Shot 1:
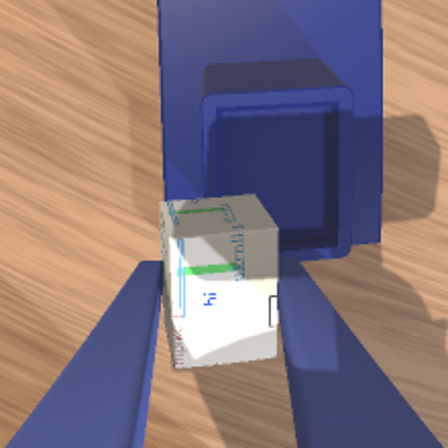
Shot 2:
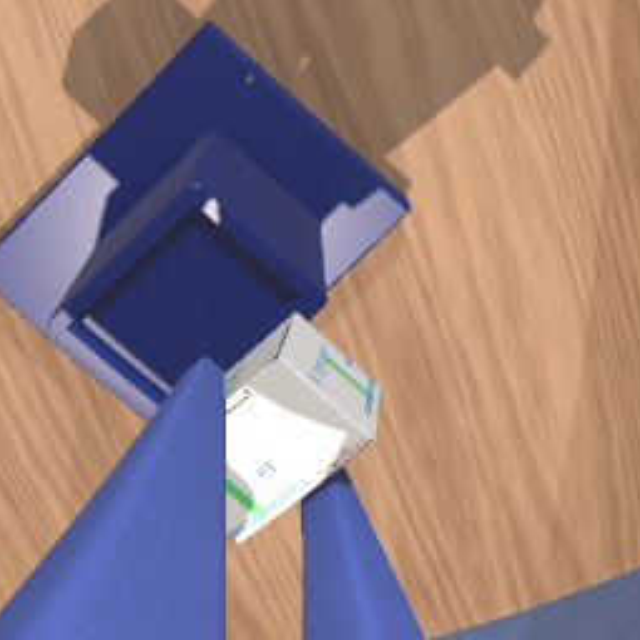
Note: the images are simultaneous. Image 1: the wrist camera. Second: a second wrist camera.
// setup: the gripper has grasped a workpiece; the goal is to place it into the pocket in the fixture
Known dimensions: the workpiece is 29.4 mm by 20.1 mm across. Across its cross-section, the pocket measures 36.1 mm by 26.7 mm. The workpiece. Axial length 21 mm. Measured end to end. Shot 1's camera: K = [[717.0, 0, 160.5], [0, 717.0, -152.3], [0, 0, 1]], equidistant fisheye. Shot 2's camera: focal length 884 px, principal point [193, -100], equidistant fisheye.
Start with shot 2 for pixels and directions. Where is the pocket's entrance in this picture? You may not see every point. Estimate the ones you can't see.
[183, 317]
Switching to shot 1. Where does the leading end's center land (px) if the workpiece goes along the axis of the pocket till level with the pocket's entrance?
[208, 219]
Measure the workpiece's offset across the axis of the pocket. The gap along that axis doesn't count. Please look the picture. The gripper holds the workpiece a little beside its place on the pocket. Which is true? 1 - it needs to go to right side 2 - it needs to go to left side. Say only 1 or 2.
1
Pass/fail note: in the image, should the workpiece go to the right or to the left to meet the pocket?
To the right
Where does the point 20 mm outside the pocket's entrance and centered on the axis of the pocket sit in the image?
[287, 208]
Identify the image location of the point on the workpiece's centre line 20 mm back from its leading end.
[224, 300]
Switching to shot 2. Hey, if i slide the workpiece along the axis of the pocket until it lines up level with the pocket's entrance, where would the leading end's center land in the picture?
[280, 340]
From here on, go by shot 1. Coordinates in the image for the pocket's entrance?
[278, 180]
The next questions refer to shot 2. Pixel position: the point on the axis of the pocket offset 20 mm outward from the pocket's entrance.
[170, 363]
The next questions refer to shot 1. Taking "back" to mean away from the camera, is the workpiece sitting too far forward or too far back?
too far back
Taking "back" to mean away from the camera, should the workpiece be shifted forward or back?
forward
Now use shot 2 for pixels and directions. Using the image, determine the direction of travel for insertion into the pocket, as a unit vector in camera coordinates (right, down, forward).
[0.11, 0.02, 0.99]
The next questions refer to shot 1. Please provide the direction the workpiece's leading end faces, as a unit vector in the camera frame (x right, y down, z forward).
[-0.09, 0.15, 0.98]
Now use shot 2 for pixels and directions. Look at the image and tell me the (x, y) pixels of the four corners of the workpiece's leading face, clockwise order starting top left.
[179, 412], [296, 310], [379, 386], [259, 484]
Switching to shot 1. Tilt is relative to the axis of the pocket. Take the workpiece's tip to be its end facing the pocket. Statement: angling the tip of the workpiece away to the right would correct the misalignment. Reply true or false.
true
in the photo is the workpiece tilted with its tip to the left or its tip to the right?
left
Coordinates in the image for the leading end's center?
[208, 259]
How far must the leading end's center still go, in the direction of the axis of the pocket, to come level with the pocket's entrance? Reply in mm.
24.5 mm
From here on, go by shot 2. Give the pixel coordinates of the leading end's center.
[277, 401]
